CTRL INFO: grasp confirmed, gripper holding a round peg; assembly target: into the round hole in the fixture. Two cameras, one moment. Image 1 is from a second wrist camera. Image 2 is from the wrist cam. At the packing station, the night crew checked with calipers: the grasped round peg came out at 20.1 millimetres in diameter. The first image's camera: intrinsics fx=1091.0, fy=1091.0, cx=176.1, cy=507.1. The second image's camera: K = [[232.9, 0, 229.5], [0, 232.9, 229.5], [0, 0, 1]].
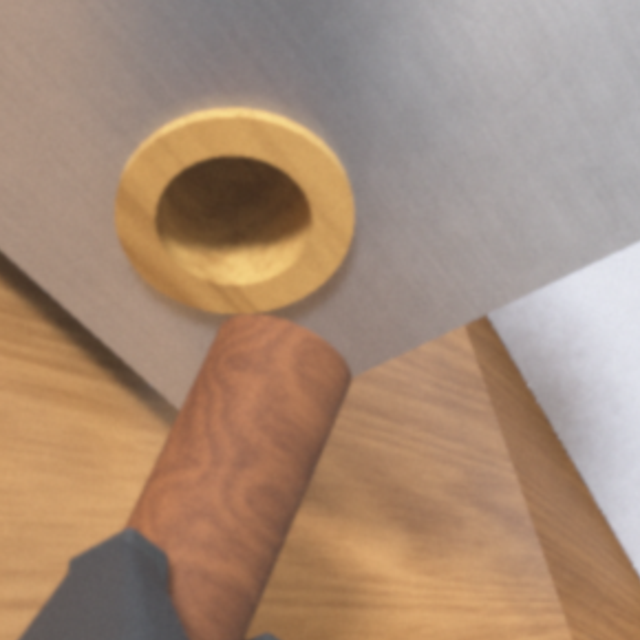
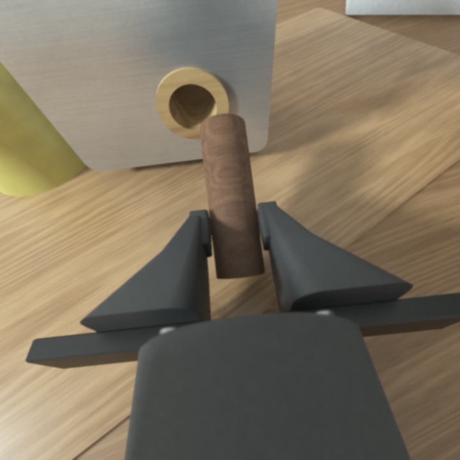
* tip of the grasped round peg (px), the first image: (283, 358)
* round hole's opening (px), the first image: (233, 223)
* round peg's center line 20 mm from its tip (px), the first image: (229, 480)
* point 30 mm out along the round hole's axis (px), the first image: (221, 372)
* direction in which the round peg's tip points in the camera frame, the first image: [0.40, -0.86, 0.32]
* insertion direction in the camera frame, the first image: [0.08, -0.79, 0.61]
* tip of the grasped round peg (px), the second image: (222, 127)
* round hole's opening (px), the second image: (193, 108)
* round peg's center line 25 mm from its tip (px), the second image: (229, 182)
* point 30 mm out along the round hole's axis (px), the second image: (193, 152)
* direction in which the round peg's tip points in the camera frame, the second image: [-0.12, -0.99, 0.10]
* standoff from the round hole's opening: 1.67 cm
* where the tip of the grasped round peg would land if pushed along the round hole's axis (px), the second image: (219, 104)
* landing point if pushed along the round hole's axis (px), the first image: (286, 280)
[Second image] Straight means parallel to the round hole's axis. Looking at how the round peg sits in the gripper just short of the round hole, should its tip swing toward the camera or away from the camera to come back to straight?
Its tip should swing 25° away from the camera.
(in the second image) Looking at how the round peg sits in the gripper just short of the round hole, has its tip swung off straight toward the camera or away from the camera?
Its tip has swung 25° toward the camera.
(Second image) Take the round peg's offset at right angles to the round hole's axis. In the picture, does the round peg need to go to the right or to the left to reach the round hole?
It needs to go to the left.
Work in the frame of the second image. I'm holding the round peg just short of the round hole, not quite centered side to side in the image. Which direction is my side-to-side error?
Rightward.
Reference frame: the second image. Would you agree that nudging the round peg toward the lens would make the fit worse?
Yes
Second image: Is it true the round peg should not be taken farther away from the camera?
No
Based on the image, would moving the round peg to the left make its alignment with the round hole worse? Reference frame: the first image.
No
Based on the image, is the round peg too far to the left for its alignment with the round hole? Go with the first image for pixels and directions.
No
